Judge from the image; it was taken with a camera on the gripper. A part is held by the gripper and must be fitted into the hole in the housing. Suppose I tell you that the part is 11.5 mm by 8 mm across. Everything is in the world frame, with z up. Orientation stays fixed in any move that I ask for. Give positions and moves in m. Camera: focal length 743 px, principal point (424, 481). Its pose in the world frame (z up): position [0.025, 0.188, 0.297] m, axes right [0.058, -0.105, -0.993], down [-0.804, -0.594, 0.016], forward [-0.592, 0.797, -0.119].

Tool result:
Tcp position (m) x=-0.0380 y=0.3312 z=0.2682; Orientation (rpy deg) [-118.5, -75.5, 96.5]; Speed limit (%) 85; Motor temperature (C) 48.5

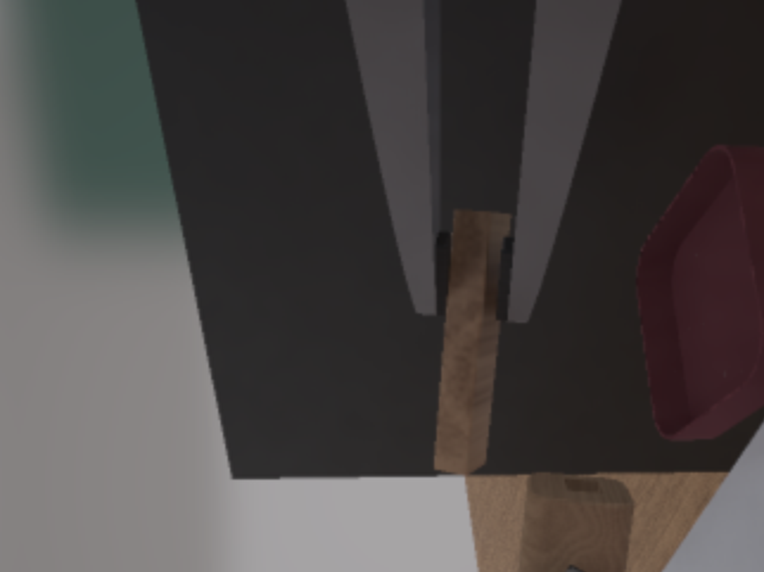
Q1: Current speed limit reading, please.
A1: 85%

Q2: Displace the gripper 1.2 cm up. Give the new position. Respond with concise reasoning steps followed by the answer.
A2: Now at x=-0.0380 y=0.3312 z=0.2682
Move by x=0.0000 y=0.0000 z=0.0120
x: -0.0380 + 0.0000 = -0.0380
y: 0.3312 + 0.0000 = 0.3312
z: 0.2682 + 0.0120 = 0.2802
Final answer: x=-0.0380 y=0.3312 z=0.2802
